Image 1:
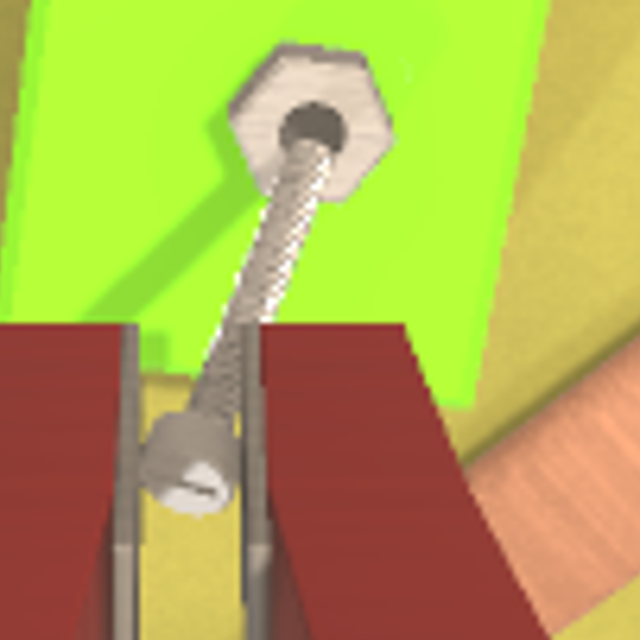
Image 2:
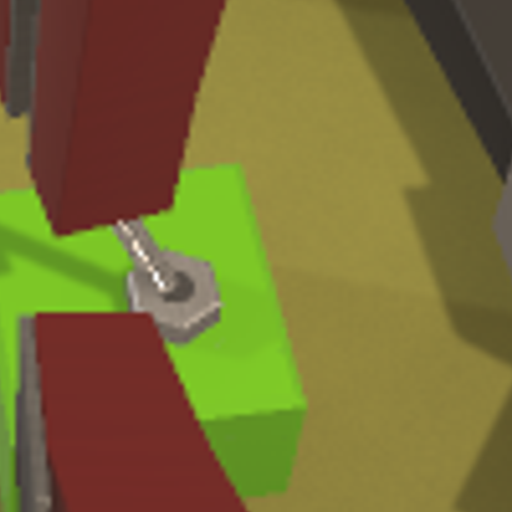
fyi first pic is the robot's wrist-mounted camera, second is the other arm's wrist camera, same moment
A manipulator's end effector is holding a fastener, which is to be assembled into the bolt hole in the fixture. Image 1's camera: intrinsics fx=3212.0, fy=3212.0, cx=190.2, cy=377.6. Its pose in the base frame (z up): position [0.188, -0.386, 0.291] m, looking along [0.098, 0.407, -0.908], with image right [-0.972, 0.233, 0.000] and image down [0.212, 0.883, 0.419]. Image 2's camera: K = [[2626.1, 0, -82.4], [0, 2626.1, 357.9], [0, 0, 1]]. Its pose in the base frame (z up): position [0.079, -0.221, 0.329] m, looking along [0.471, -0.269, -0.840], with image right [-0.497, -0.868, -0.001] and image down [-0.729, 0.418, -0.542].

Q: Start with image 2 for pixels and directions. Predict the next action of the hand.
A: Tilt the fastener's tail end 29° right and 6° toward the camera, pivoting on its tip. Move the fastener 1 mm right. Then guide it straight in.
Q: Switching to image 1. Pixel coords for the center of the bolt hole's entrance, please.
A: (312, 134)
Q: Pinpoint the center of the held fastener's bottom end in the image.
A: (311, 156)
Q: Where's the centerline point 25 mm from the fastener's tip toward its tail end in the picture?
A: (191, 464)
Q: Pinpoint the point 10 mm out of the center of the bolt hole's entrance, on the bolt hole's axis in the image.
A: (318, 195)
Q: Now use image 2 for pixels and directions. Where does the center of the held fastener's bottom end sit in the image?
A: (164, 284)
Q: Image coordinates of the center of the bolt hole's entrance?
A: (174, 286)
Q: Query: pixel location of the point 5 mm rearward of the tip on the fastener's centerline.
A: (144, 252)
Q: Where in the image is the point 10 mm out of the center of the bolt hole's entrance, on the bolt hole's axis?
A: (182, 229)
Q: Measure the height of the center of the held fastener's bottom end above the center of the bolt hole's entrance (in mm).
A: 1 mm
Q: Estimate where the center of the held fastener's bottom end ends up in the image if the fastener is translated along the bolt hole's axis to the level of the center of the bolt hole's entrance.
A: (163, 288)
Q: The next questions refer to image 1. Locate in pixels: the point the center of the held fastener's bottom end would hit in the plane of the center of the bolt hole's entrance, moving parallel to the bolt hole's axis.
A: (311, 152)
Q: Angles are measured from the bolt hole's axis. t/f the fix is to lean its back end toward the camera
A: true
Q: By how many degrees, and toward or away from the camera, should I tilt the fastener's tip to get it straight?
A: 23 degrees, away from the camera.
